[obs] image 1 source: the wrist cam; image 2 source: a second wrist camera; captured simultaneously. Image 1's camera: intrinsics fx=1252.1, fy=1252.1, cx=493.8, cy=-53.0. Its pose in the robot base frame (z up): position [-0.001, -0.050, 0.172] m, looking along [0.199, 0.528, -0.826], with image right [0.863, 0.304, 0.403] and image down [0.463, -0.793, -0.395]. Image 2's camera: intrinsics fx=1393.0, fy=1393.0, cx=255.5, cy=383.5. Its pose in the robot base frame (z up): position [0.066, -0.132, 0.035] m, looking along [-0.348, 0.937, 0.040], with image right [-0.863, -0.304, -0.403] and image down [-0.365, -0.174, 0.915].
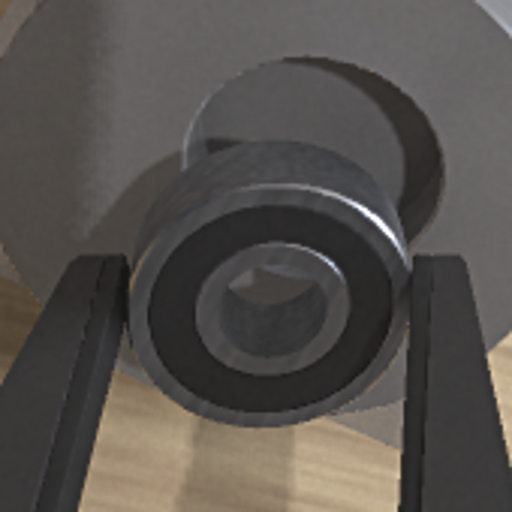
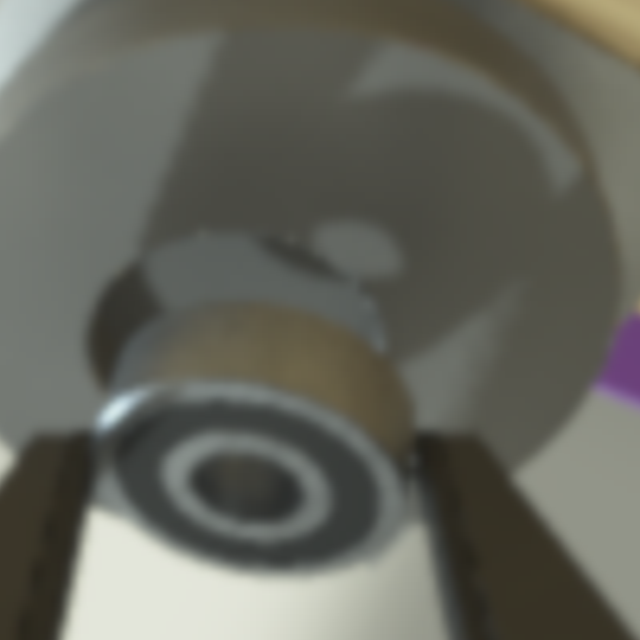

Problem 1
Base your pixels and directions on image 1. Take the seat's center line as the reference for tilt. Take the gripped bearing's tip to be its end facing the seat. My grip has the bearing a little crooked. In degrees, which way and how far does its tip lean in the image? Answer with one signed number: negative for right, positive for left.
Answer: 9°
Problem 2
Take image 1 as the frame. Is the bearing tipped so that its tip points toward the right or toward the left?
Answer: Its tip points toward the left.
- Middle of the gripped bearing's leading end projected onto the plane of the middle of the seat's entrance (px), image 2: [264, 327]
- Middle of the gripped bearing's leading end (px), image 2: [265, 409]
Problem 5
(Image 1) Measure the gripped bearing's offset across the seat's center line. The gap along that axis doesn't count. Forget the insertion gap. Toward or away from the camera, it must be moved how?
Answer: Toward the camera
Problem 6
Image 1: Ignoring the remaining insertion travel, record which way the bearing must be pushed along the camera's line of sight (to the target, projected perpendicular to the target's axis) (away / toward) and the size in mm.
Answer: Toward, 3.9 mm
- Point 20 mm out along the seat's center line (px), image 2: [230, 504]
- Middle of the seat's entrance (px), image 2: [232, 351]
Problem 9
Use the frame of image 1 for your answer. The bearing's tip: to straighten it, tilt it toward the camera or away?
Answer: Toward, by 7°.
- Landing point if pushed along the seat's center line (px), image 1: [288, 197]
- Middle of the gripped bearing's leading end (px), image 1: [271, 260]
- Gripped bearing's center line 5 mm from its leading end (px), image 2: [255, 451]
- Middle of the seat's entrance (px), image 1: [314, 173]
